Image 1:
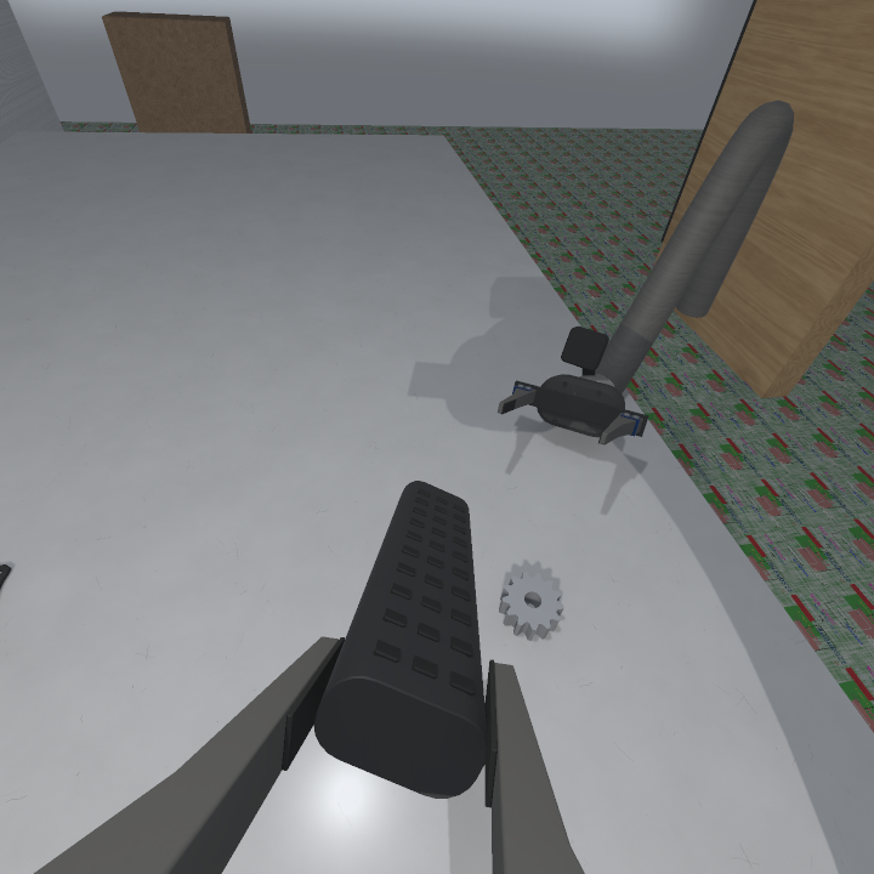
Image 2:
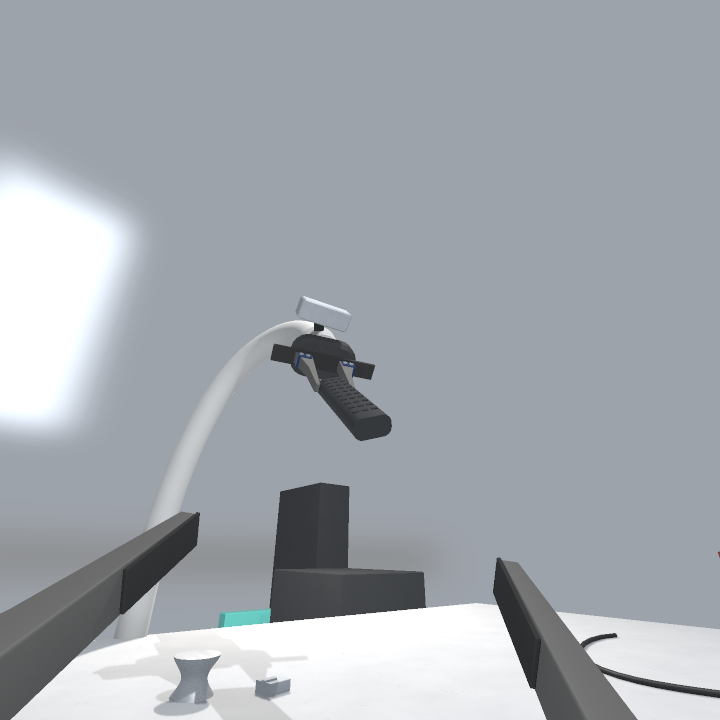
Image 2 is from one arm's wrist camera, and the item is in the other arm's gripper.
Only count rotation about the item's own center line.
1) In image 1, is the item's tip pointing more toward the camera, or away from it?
Away
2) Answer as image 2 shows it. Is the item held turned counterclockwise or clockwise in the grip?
Counterclockwise
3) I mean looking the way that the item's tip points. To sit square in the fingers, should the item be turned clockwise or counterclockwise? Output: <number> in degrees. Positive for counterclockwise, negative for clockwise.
19
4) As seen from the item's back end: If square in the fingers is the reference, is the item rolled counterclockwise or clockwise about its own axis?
Clockwise
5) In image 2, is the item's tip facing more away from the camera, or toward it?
Toward
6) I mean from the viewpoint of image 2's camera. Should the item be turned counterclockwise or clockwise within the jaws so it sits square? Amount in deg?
Clockwise, 19°
